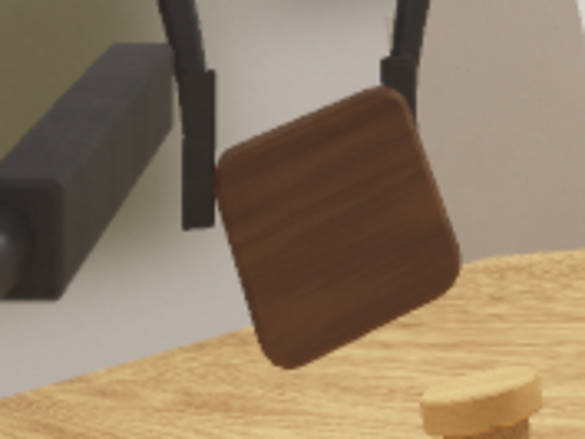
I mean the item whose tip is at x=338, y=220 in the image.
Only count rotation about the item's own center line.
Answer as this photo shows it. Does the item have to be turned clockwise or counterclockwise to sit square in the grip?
Clockwise

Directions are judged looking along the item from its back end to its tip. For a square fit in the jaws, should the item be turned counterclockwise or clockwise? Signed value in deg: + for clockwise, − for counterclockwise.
-18

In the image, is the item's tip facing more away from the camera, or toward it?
Toward
